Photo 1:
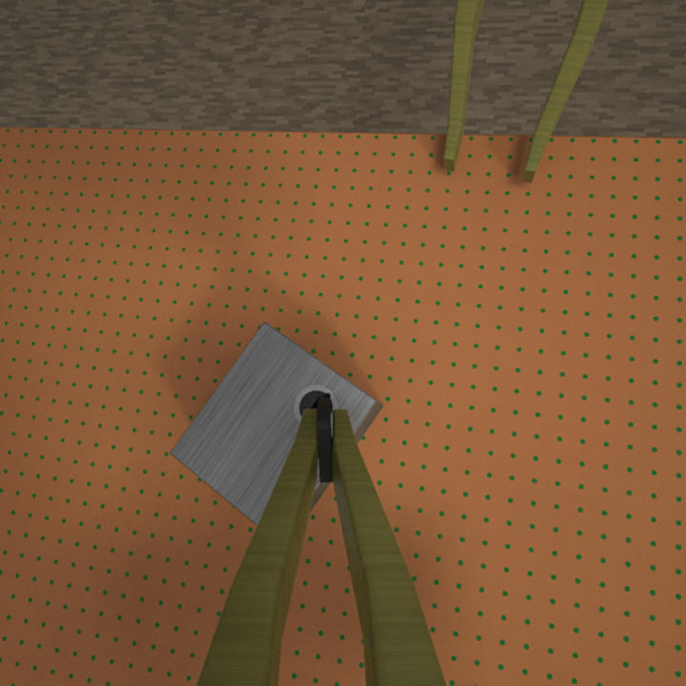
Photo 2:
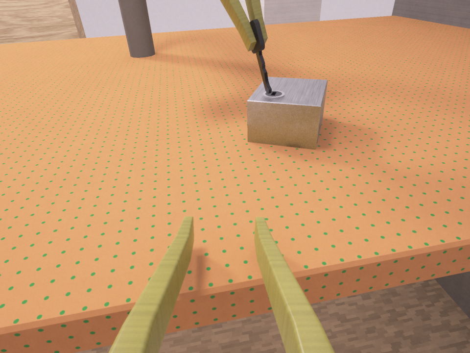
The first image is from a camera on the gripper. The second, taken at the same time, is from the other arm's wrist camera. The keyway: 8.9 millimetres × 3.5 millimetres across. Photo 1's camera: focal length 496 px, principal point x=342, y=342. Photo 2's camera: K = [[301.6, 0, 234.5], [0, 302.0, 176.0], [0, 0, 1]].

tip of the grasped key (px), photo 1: x=327, y=400
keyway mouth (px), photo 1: x=315, y=407
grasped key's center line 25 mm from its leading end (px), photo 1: x=326, y=419
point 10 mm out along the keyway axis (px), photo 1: x=310, y=406
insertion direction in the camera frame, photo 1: [0.15, 0.18, 0.97]
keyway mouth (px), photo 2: x=273, y=93
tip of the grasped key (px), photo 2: x=269, y=93
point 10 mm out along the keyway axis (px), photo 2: x=274, y=81
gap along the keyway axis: 1.8 mm
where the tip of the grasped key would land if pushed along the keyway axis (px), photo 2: x=269, y=95
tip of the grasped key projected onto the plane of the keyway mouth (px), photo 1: x=328, y=401
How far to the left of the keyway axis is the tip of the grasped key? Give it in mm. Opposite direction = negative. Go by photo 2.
3.6
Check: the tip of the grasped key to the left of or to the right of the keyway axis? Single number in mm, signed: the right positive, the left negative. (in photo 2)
-3.6
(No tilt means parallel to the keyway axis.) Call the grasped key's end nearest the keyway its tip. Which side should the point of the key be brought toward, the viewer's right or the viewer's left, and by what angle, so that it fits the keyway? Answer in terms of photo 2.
The viewer's left, 16°
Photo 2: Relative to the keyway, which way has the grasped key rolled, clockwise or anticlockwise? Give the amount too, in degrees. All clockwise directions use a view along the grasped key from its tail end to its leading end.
37 degrees anticlockwise
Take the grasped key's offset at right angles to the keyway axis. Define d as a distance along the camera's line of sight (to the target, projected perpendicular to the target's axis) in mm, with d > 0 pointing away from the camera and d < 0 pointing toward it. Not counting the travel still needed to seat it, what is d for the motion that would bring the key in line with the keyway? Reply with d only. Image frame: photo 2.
4.5
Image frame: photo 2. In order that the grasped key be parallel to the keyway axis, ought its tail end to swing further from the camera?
no
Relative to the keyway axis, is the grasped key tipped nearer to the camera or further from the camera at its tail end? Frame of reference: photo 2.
further
